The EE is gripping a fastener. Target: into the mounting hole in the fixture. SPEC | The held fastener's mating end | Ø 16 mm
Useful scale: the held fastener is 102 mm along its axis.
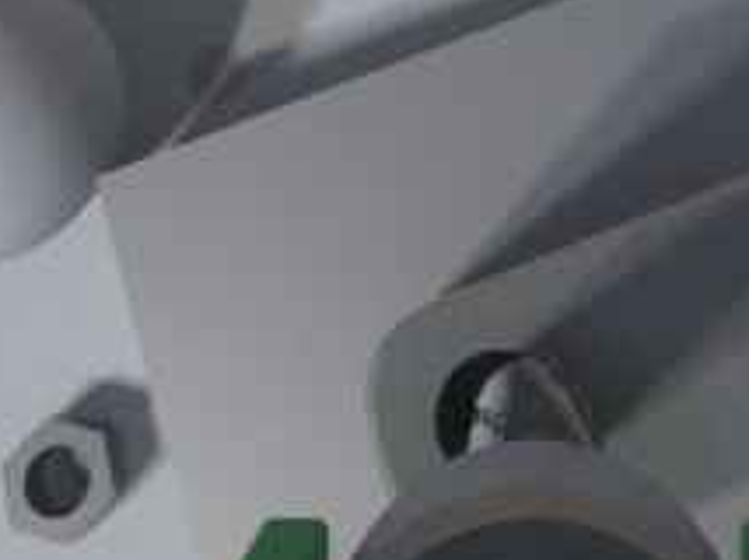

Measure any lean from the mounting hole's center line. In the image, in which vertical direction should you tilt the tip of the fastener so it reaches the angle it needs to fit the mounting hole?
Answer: Down

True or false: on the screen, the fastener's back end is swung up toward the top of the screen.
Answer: False

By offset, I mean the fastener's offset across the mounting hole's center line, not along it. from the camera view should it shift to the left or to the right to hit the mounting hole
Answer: to the left

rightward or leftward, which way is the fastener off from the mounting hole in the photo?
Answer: rightward

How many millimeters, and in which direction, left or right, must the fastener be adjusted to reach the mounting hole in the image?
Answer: 4.8 mm, left
